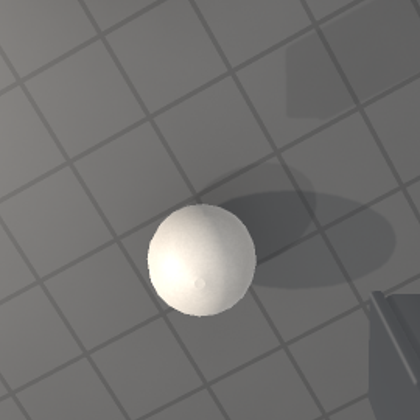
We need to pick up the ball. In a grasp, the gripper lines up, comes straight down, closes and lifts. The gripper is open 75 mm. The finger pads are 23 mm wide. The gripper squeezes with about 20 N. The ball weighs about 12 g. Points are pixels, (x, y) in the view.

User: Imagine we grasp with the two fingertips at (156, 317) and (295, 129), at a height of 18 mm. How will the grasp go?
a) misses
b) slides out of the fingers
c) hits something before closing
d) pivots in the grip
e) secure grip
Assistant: e
